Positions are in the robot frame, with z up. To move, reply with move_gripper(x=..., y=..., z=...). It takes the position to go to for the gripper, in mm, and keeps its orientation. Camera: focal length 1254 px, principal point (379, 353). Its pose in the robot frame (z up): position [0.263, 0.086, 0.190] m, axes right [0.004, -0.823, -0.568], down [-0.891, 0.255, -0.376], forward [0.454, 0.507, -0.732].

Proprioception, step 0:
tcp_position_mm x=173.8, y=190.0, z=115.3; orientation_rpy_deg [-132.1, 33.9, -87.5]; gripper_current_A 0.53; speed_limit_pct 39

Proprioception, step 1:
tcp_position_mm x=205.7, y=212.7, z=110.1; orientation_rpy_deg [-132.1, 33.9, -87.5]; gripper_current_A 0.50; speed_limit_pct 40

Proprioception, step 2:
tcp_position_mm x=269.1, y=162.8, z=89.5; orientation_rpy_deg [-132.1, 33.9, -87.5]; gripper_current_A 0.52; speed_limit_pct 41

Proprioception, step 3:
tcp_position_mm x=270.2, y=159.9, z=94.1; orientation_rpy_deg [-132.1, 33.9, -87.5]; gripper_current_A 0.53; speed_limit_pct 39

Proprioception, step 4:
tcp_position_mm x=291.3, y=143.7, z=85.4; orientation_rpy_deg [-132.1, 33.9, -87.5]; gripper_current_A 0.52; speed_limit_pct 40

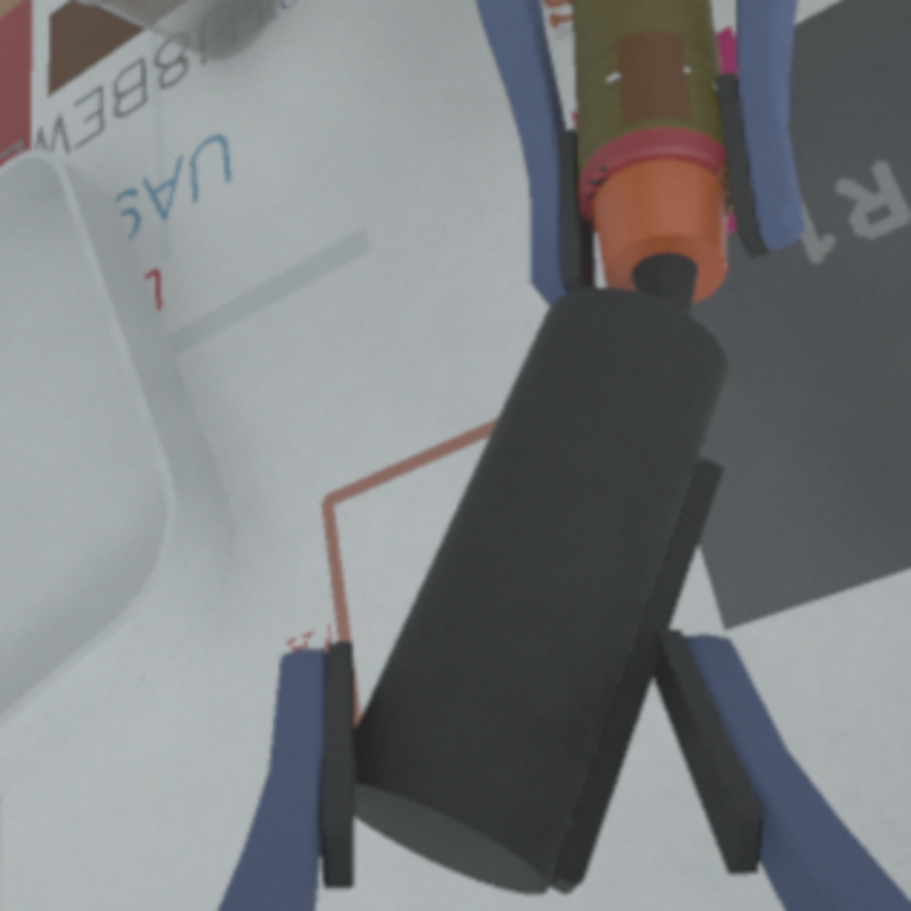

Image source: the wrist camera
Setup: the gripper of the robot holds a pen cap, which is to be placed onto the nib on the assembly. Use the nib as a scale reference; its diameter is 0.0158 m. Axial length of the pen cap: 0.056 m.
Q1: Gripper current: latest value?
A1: 0.52 A
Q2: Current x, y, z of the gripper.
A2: x=291.3, y=143.7, z=85.4
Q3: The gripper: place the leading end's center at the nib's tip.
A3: move_gripper(x=297.5, y=142.3, z=77.8)
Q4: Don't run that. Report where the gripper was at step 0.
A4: x=173.8, y=190.0, z=115.3
